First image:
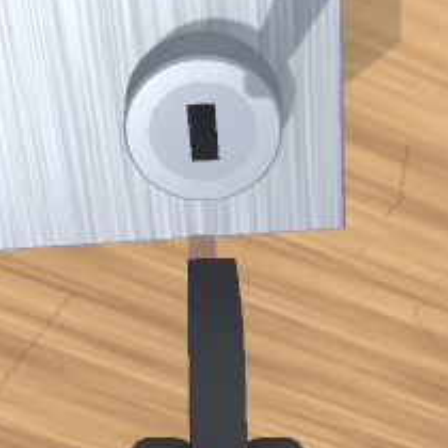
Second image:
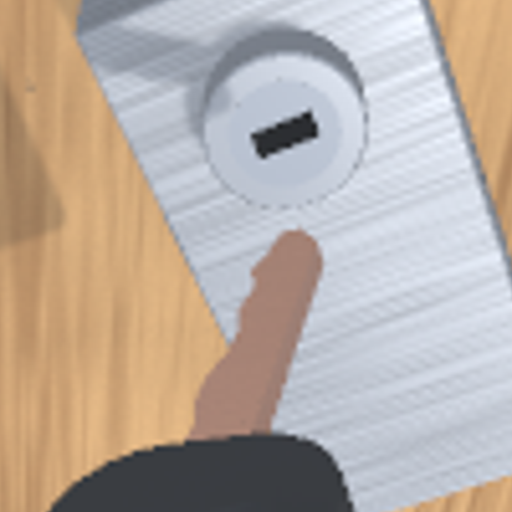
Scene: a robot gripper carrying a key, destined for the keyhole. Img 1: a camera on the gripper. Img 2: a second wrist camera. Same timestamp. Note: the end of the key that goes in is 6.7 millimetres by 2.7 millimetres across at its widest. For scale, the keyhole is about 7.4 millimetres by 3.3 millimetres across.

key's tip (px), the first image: (201, 243)
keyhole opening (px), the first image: (203, 132)
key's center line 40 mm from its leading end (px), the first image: (212, 410)
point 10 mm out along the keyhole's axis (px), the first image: (202, 176)
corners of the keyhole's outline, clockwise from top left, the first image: (186, 104), (214, 102), (219, 159), (191, 161)
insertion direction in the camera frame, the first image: [0.00, -0.69, 0.72]
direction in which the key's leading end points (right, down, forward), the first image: [-0.03, -0.50, 0.86]
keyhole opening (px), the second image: (285, 134)
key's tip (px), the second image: (294, 241)
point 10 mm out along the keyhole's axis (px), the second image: (288, 178)
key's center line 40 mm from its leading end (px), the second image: (198, 506)
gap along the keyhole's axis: 23.3 mm
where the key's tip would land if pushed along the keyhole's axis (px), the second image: (286, 134)
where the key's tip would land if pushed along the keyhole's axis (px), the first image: (203, 134)

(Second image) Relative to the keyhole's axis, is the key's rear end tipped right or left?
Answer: left

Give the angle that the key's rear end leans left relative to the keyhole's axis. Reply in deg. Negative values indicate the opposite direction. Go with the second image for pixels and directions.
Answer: 13.6

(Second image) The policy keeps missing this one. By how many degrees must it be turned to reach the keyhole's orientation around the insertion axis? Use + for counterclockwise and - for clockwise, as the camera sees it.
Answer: 4.2°

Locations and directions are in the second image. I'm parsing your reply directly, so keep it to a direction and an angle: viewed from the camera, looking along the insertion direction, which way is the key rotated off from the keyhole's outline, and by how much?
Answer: clockwise 4.2°

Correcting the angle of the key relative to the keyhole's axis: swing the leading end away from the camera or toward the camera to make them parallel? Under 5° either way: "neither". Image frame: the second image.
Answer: neither

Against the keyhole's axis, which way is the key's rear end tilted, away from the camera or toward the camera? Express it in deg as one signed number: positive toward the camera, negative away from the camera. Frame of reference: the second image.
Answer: -1.2
